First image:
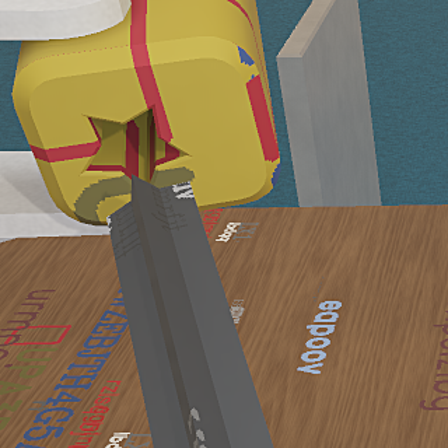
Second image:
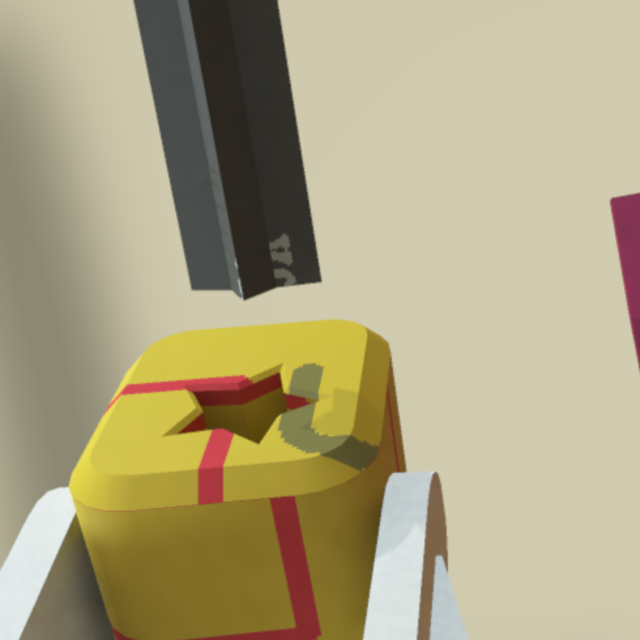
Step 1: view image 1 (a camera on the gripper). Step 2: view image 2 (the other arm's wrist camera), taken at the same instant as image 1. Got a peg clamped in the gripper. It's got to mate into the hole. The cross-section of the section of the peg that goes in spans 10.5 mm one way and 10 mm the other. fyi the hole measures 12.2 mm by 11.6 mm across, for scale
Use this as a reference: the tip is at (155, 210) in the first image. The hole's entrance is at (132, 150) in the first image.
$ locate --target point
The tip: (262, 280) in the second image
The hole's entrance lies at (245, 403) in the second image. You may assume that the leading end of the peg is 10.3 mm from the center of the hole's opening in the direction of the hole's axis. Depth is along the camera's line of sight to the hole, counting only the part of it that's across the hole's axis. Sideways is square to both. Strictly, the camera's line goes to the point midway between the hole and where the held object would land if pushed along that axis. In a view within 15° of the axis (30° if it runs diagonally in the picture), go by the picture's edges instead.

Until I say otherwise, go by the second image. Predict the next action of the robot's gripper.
Swing the peg's back end 7 degrees closer to the camera, pivoting on its tip. Turn it 23 degrees counterclockwise, as seen from its back end. Shift the peg 3.3 mm left and 1.3 mm closer to the camera. Then guide it straight in.

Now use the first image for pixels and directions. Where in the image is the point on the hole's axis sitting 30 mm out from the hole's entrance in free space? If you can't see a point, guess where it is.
(128, 287)

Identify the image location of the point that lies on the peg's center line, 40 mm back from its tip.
(207, 407)

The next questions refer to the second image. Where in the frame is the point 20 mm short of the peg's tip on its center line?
(217, 28)

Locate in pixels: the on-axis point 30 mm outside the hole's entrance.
(170, 45)

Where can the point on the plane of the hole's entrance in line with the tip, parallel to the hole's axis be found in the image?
(283, 388)

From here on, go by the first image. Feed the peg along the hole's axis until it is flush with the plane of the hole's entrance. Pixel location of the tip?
(155, 168)

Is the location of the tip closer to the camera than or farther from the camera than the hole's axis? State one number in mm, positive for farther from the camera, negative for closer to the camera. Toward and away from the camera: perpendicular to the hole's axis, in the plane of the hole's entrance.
2.2
